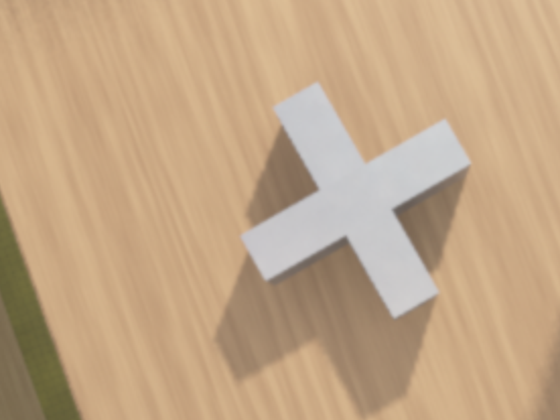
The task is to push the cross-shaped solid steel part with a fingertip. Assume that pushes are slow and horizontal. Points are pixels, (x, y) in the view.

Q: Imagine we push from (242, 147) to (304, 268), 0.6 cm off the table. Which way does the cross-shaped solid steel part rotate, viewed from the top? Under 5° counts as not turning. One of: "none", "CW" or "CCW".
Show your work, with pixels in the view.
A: In the view, it goes mostly down.
The center of mass is at (357, 204). Projected to the push's height, it's at (358, 208).
The push's line passes left of the center of mass.
Pushing down, left of the center of mass, turns it counterclockwise.
Answer: CCW
